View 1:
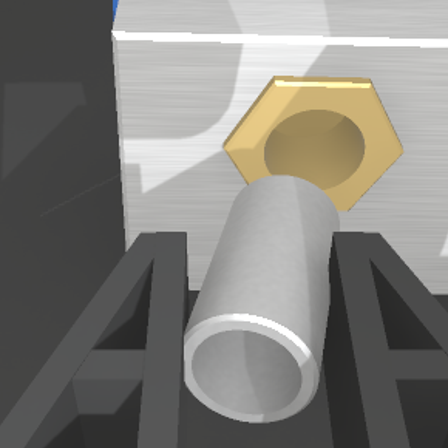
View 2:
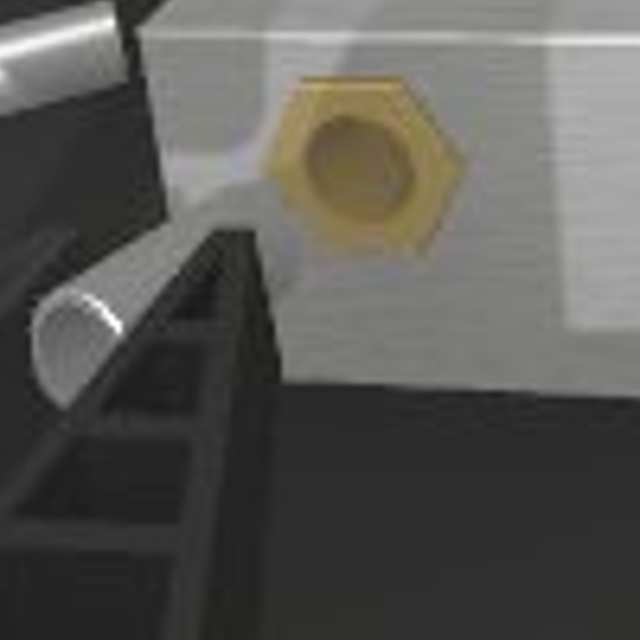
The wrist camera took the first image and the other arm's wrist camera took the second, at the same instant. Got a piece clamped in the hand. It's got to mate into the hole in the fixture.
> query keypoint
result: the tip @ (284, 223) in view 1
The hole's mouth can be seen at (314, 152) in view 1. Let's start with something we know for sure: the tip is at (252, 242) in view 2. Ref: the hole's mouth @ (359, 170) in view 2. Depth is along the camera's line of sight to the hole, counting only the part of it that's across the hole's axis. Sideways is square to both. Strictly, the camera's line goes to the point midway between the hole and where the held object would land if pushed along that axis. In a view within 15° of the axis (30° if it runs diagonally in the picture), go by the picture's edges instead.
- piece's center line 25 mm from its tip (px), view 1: (246, 371)
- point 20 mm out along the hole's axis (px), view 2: (280, 276)
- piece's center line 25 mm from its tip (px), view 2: (79, 355)
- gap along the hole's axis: 0.0158 m
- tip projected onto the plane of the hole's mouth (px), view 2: (316, 161)
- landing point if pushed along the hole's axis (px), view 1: (276, 145)
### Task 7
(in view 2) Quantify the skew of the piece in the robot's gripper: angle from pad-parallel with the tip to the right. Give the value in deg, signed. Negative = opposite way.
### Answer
12.0
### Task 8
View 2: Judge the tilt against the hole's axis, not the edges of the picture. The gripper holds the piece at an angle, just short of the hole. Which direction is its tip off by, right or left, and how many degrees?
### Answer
Right, 14.5 degrees
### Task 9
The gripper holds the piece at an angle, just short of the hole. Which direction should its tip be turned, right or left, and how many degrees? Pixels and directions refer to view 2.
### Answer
Left, 14.5 degrees
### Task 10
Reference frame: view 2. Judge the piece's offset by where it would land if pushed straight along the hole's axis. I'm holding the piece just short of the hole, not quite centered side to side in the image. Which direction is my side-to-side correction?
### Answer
Rightward.
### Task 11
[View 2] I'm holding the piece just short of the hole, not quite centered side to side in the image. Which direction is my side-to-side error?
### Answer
Leftward.
